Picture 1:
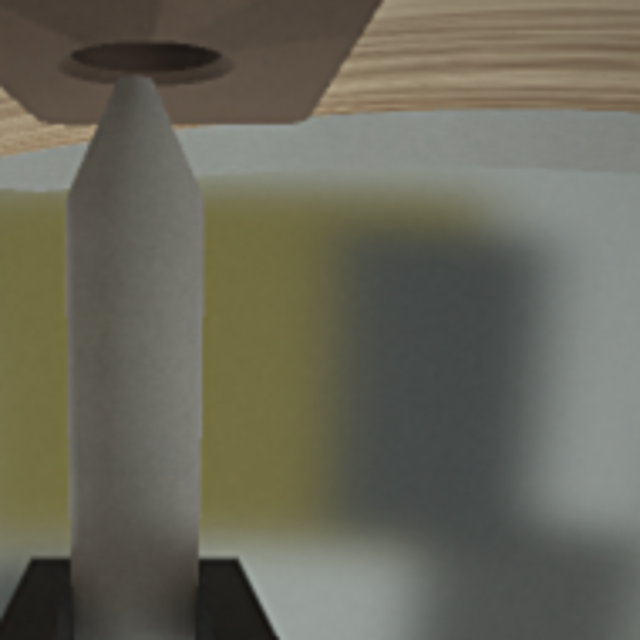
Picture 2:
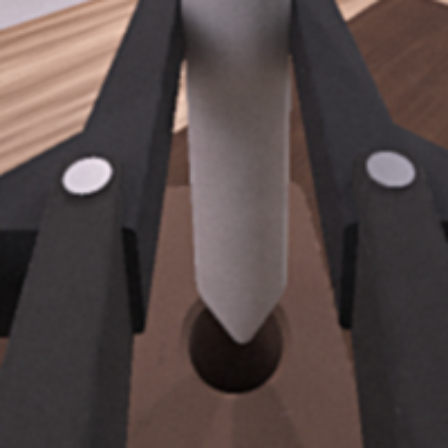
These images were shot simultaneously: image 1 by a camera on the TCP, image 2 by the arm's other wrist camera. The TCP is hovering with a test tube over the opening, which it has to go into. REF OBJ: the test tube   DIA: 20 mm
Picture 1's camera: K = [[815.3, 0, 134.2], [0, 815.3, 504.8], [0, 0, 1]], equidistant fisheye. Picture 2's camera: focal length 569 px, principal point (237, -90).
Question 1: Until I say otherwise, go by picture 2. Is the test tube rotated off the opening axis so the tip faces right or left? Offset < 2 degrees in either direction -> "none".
none
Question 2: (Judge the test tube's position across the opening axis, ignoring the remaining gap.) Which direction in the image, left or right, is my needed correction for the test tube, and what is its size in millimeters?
Left, 1.6 mm
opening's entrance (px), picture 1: (145, 66)
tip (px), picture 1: (134, 80)
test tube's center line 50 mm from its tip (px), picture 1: (134, 412)
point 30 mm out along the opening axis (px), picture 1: (146, 262)
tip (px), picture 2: (242, 331)
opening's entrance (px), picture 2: (235, 335)
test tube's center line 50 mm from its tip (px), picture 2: (239, 156)
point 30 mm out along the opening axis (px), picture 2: (233, 237)
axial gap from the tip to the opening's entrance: 2.5 mm
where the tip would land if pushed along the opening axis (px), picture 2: (242, 338)
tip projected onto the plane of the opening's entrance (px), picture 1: (134, 64)
